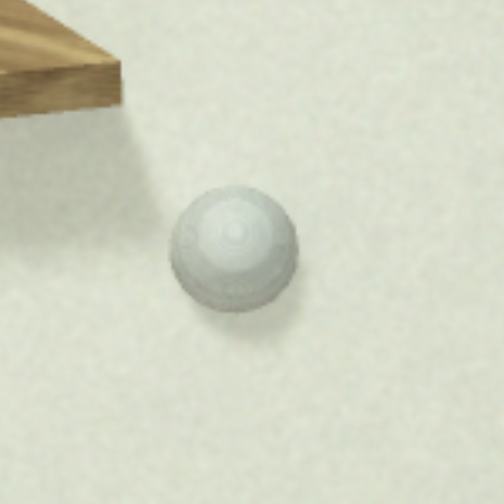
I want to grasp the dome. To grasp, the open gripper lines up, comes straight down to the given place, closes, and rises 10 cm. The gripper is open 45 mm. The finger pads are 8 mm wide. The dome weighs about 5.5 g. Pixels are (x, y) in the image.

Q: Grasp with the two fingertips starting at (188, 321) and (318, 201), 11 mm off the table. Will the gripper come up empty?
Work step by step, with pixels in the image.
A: Way in: clear.
The fingers overlap it by 5 mm from their tips.
They meet a corner or a slope.
That's too steep for friction to hold.
Answer: Yes
